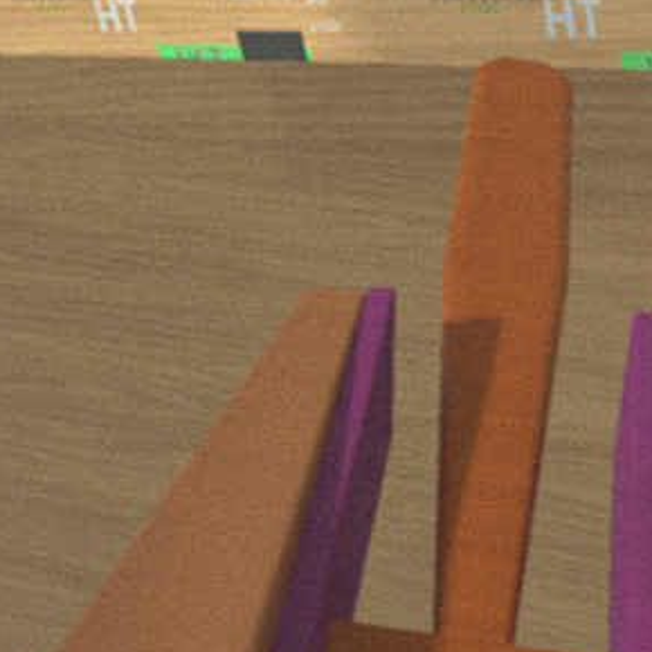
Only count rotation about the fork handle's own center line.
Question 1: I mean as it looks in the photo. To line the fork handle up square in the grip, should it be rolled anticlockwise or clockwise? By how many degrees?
5.9° anticlockwise

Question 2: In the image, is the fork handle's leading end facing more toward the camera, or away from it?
away

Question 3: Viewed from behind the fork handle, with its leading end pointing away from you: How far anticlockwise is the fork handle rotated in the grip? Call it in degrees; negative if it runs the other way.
-5.9

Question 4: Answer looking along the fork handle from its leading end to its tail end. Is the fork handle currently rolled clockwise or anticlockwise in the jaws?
anticlockwise
